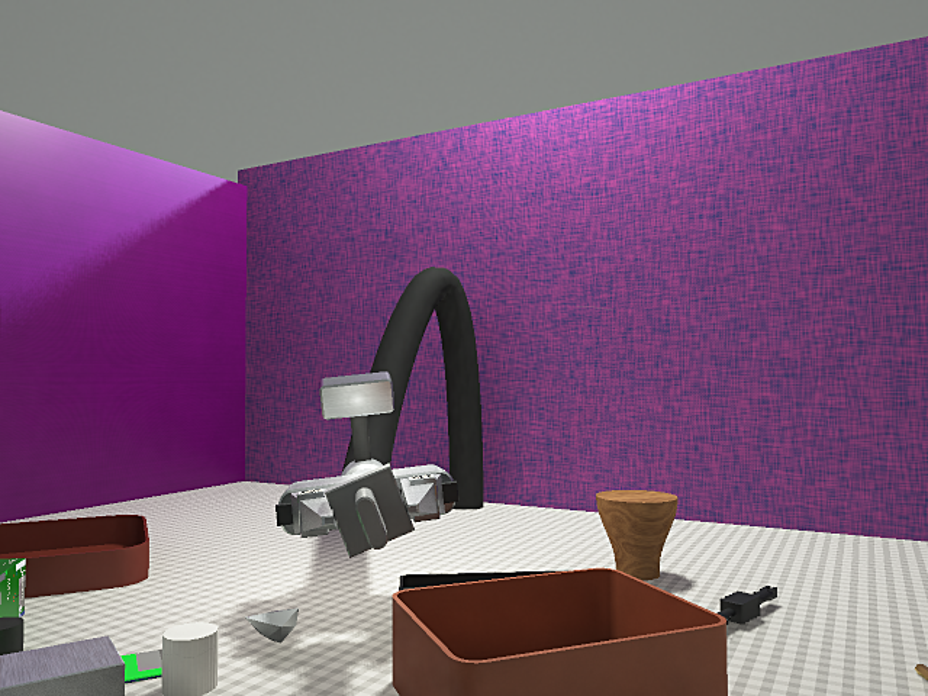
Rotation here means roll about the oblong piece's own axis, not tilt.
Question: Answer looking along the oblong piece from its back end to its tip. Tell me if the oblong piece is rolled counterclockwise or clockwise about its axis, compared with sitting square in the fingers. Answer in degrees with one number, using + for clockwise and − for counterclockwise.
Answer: +15

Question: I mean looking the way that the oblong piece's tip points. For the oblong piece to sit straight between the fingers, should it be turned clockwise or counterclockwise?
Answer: Counterclockwise

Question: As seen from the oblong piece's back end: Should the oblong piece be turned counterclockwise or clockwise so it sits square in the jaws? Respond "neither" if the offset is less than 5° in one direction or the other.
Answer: Counterclockwise

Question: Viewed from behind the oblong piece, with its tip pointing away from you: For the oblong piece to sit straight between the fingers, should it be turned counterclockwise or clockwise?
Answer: Counterclockwise

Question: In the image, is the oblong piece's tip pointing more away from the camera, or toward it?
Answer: Toward
